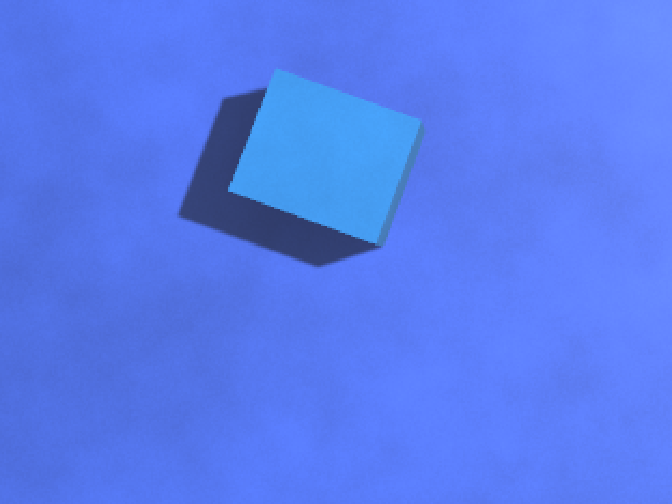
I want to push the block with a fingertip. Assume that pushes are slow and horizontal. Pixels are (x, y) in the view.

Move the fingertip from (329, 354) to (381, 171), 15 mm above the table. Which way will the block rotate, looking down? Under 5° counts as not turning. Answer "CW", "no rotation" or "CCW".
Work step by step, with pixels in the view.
In the view, it goes mostly up.
The center of mass is at (330, 159).
The push's line passes right of the center of mass.
Pushing up, right of the center of mass, turns it counterclockwise.
Answer: CCW
